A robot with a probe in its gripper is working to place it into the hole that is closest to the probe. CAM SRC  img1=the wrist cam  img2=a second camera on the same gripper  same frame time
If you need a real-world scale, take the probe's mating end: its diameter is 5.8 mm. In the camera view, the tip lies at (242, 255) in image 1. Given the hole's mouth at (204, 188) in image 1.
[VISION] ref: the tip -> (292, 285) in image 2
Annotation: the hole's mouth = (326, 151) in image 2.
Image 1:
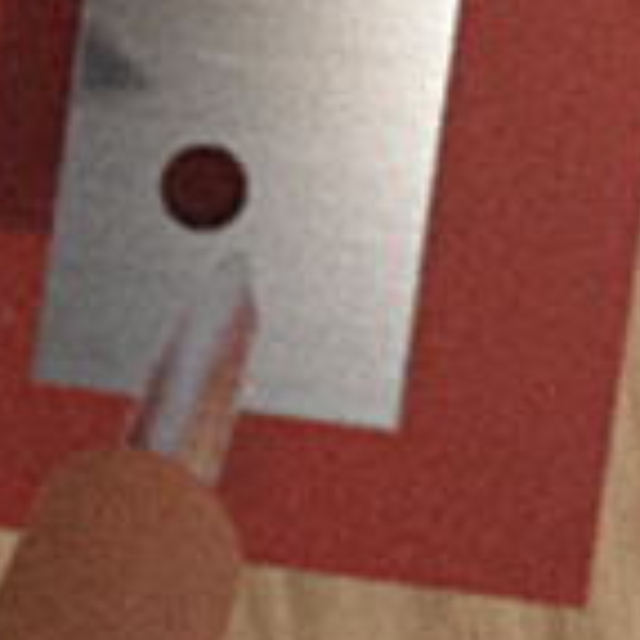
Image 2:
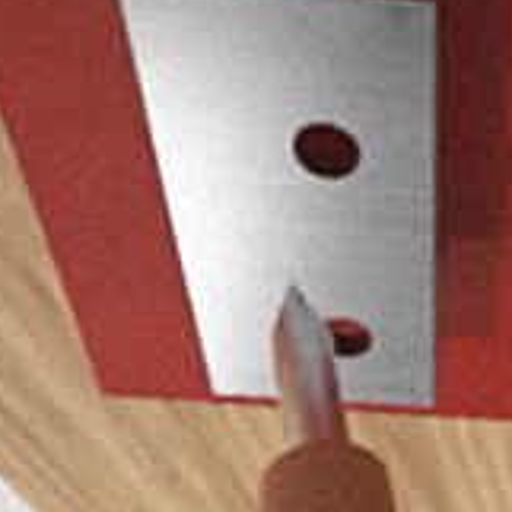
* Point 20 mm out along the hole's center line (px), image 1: (211, 304)
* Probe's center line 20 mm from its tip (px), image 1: (176, 435)
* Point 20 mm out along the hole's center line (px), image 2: (305, 281)
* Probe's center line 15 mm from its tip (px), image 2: (308, 381)
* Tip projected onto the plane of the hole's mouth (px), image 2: (312, 171)
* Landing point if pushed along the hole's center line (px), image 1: (230, 157)
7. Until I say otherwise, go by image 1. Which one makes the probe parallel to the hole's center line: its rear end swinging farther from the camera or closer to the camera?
Closer
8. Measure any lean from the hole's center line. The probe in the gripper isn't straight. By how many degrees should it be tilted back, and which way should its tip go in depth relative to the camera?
4°, tip away from the camera
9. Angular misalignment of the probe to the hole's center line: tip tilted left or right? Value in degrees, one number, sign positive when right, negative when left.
+14
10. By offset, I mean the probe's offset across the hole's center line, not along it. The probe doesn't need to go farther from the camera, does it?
Yes, it does.
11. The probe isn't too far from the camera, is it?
No, it isn't.
